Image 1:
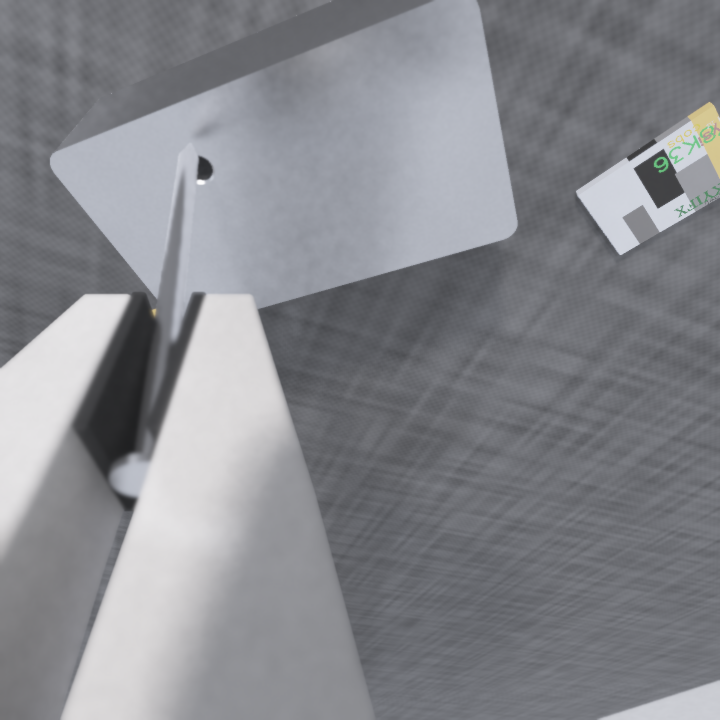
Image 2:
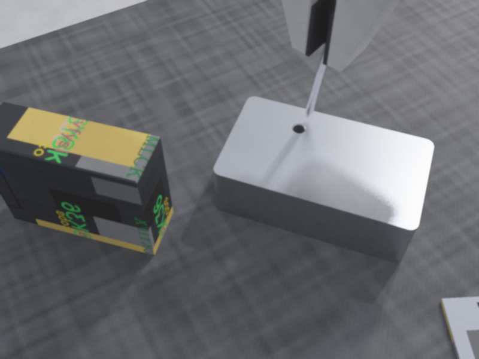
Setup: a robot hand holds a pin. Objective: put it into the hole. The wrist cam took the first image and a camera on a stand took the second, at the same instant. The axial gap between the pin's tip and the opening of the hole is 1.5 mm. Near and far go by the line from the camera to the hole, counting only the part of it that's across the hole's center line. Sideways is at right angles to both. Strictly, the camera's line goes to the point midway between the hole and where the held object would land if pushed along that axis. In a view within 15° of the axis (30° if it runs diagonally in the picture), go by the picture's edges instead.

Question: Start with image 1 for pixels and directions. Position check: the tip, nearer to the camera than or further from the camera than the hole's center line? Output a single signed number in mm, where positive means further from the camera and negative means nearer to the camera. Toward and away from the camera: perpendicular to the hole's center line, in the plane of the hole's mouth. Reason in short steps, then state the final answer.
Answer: Image 1: tip at (190,144), hole at (199,170)
Image 2: tip at (307,118), hole at (298,128)
Let g be the gap along the axis, d the offset away from image 1's camera, and s the offset to the right in image 1
s ≈ -3.2 mm
In image 1 it looks -3.4 mm out along the axis: 0.52 g + 0.85 d + 0.02 s = -3.4
In image 2 it looks 4.7 mm out along the axis: 0.68 g - 0.32 d - 0.66 s = 4.7
Solving: g = 1.5 mm, d = -4.9 mm
Answer: -4.9
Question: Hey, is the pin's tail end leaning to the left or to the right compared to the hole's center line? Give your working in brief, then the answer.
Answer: Tip at (190,144)
50 mm back along its center line: (164,350)
If it were straight, that would be at (97,335)
The difference has a component of 67.0 px to the right
At about 8.93 px/mm, that's 67.0 / 8.93 = 7.5 mm
Its tail end leans asin(7.5 / 50) = 9° that way, so its tip points to the left
Answer: right
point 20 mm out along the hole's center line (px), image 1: (174,228)
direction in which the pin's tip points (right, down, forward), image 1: [-0.14, -0.76, 0.64]
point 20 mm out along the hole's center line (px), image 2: (303,94)
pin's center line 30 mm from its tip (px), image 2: (320,72)
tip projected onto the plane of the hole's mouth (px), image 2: (306,120)
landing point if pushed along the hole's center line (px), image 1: (192,140)
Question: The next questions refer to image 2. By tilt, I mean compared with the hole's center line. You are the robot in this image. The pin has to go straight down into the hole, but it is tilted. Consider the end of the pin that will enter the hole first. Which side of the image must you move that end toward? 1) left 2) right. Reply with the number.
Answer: 2
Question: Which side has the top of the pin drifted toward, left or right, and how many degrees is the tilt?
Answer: Right, 5°
